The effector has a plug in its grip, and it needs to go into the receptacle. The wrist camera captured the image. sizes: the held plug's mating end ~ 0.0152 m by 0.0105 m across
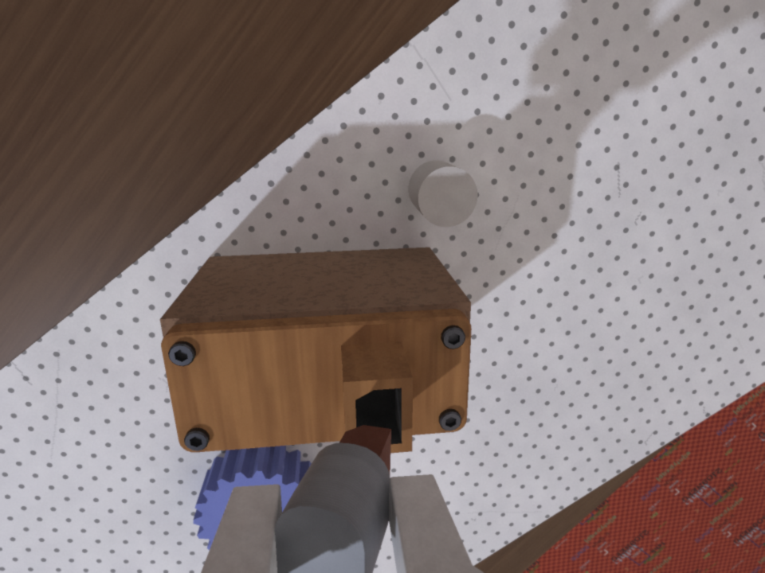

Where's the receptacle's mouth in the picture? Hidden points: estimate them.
(379, 418)
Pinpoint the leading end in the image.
(368, 455)
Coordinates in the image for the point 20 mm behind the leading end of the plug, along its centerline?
(340, 515)
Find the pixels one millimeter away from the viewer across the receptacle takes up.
3.5
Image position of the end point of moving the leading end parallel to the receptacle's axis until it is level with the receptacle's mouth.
(365, 431)
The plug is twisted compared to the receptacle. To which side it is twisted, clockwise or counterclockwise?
Clockwise
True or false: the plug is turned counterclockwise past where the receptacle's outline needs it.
False
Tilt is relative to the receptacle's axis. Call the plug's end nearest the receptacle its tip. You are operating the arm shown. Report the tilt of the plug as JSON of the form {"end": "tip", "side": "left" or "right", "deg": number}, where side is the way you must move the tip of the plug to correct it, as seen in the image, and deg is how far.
{"end": "tip", "side": "left", "deg": 18.9}
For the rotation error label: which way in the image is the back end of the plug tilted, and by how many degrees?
Left, 18.9°
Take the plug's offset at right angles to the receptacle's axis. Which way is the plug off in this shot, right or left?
It's off to the left.
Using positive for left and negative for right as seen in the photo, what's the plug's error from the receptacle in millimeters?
+4 mm
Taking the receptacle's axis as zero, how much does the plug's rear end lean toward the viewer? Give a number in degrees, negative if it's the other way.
7.4
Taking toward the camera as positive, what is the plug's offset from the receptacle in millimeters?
-3 mm
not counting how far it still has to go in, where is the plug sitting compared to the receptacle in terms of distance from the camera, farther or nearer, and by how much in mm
farther, 3 mm
